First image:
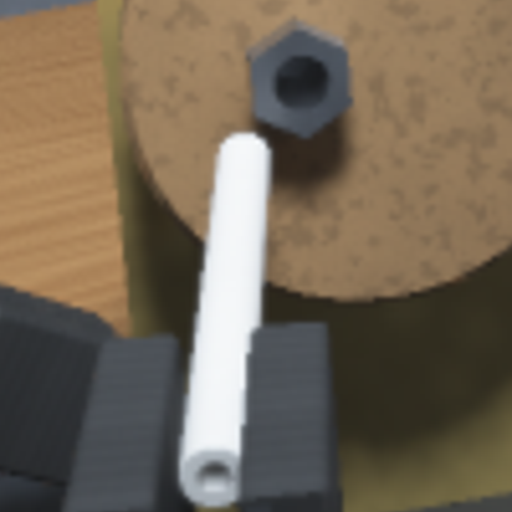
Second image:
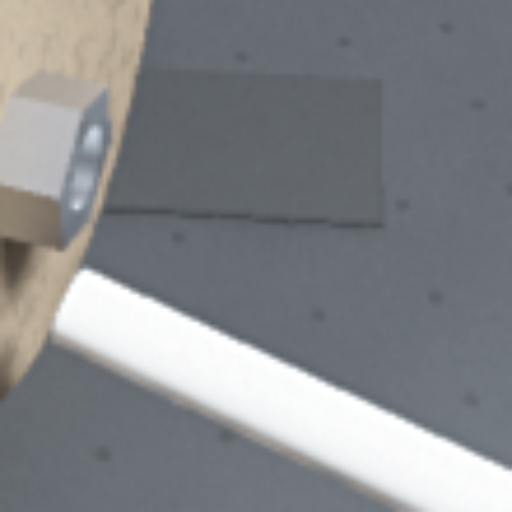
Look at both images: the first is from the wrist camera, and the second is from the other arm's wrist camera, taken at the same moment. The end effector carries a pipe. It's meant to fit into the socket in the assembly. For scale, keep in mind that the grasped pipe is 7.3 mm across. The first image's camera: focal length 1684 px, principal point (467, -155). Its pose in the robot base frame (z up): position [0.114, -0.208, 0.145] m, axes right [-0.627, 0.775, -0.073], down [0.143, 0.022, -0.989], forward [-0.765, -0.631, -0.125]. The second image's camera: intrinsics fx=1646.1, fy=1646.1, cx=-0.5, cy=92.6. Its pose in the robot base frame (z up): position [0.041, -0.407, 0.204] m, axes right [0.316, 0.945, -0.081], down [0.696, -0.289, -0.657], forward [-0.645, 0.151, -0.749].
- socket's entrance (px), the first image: (301, 83)
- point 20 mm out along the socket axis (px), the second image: (297, 219)
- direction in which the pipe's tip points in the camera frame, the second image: [-0.88, -0.40, 0.25]
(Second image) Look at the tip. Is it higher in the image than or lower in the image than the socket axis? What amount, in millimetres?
lower, 13 mm
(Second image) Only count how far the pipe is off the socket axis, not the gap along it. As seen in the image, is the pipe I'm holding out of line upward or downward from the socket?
downward
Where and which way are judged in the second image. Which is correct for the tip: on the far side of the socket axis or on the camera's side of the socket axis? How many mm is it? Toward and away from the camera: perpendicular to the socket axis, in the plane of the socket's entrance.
far side, 3 mm
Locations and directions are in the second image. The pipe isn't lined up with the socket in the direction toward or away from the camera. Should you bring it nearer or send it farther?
Nearer
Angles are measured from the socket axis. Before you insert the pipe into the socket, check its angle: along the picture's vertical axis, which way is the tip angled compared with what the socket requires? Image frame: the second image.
Up
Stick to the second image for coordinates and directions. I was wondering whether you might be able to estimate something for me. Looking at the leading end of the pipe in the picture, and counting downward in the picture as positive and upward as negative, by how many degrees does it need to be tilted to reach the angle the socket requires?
+11°
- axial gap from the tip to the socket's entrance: 1 mm
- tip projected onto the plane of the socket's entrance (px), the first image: (243, 155)
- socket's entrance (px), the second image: (86, 167)
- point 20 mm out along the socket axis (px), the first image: (317, 120)
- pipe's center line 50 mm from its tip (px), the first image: (226, 351)
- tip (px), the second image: (69, 305)
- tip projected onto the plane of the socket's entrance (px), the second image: (59, 303)
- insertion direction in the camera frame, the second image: [-0.93, -0.22, 0.29]
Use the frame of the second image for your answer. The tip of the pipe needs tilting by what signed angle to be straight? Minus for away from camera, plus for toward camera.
-3°
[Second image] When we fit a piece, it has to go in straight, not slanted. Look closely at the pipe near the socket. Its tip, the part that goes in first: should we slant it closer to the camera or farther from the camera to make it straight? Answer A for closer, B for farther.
B
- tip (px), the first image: (244, 157)
